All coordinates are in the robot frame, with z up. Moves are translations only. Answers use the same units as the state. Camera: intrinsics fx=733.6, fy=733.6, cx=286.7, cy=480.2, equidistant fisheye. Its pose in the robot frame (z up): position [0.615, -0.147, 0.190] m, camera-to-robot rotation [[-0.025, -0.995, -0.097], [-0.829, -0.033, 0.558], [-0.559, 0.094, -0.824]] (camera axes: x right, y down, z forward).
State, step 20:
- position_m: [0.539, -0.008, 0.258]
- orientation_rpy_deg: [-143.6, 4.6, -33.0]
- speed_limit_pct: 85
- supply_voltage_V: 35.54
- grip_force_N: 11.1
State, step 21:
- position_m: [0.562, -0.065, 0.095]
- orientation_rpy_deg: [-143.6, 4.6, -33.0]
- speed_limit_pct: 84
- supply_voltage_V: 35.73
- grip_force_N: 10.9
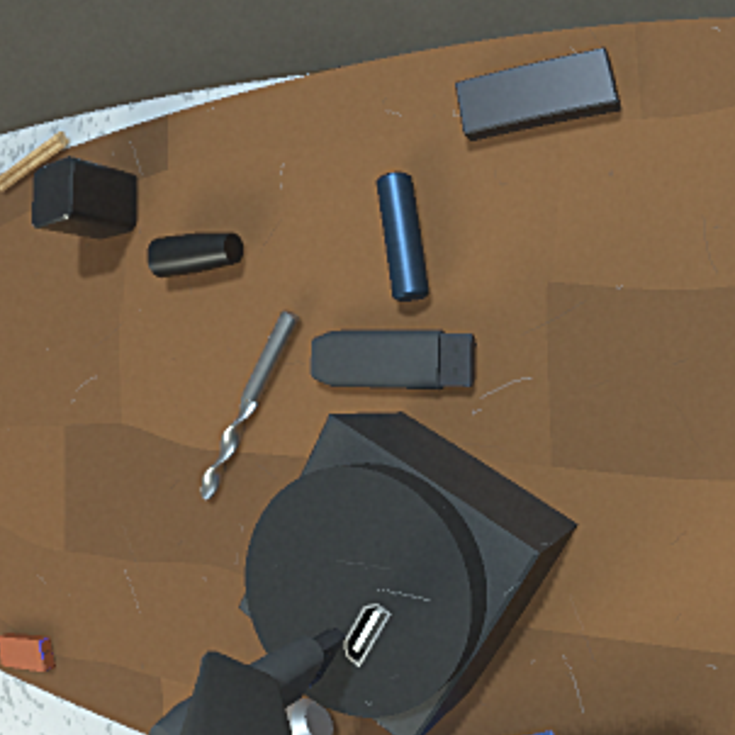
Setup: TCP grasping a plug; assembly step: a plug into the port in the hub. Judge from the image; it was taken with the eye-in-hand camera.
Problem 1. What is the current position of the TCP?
[0.562, -0.065, 0.095]
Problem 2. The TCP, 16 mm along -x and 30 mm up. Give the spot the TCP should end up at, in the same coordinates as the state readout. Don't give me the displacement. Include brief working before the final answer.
Now at [0.562, -0.065, 0.095]
Move by [-0.016, 0.000, 0.030]
x: 0.562 - 0.016 = 0.546
y: -0.065 + 0.000 = -0.065
z: 0.095 + 0.030 = 0.125
=> [0.546, -0.065, 0.125]
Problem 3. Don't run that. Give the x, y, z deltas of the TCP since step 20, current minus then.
[0.023, -0.057, -0.163]
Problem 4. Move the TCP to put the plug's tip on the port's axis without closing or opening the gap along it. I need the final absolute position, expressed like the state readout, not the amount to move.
[0.564, -0.069, 0.095]
